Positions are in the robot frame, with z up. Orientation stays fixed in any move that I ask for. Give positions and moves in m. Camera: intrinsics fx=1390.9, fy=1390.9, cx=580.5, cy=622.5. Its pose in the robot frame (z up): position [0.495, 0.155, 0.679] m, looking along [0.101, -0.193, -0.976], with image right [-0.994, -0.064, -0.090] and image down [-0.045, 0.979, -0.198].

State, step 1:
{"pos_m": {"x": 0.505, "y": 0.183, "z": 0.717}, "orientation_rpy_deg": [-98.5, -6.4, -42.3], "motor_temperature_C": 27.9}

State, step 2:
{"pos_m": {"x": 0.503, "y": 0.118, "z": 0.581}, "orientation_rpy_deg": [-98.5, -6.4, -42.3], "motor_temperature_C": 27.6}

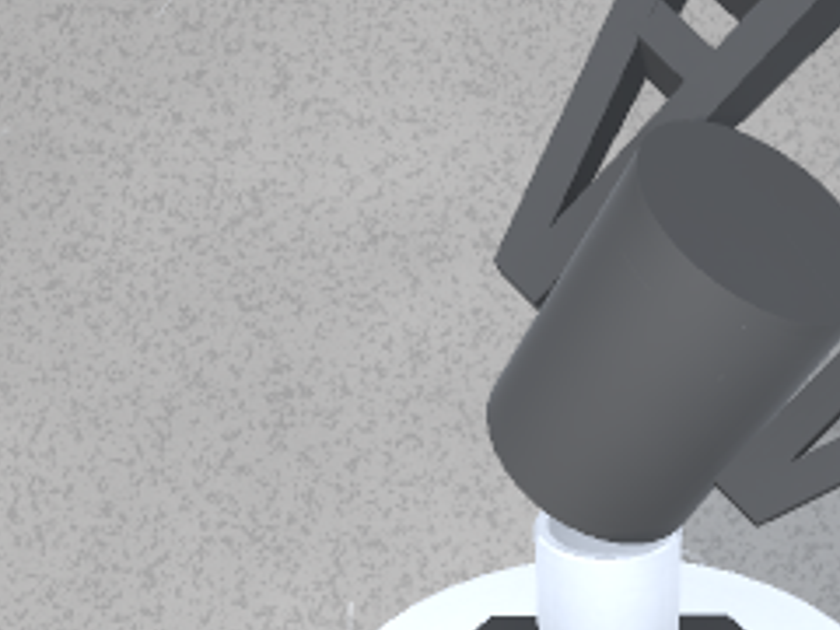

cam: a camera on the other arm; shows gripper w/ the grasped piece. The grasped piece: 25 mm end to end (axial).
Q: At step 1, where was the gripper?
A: {"x": 0.505, "y": 0.183, "z": 0.717}

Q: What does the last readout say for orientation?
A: [-98.5, -6.4, -42.3]

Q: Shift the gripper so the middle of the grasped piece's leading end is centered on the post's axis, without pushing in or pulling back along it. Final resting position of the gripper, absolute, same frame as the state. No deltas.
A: {"x": 0.502, "y": 0.117, "z": 0.580}
